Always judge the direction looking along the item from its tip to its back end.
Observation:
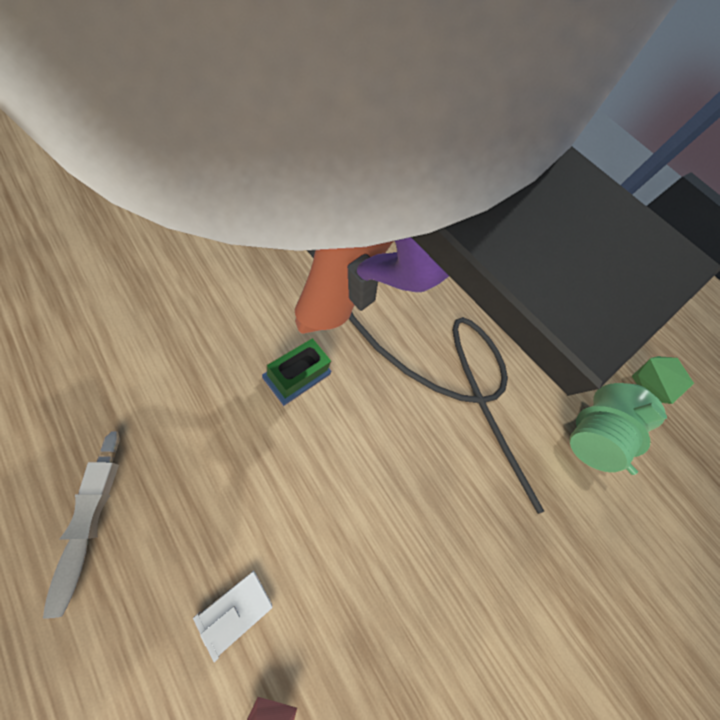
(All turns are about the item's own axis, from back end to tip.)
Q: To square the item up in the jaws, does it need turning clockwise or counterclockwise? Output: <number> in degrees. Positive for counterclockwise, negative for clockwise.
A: -18
